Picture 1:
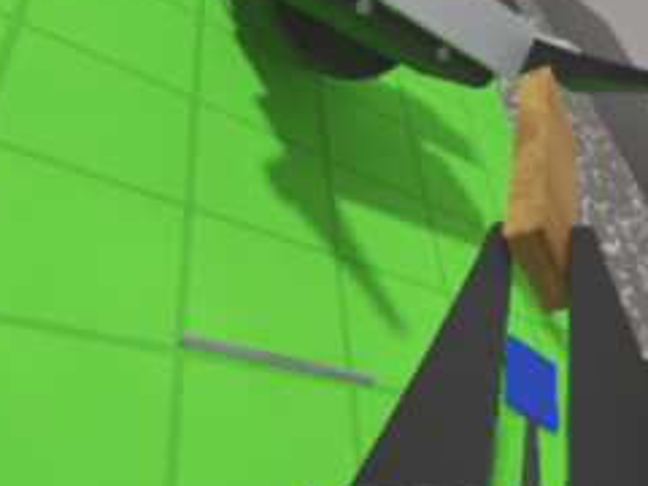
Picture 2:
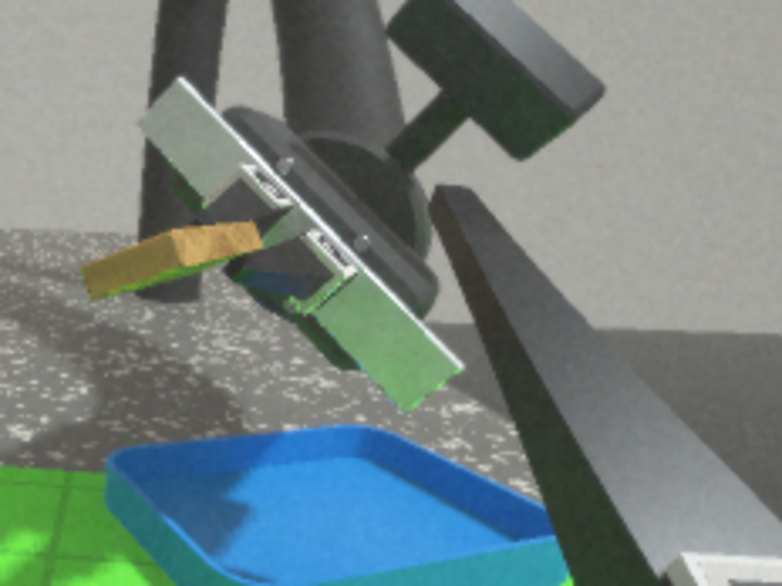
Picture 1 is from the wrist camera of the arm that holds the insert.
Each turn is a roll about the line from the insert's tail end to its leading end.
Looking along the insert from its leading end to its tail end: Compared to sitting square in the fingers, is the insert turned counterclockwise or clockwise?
Clockwise
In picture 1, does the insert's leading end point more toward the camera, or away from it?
Away
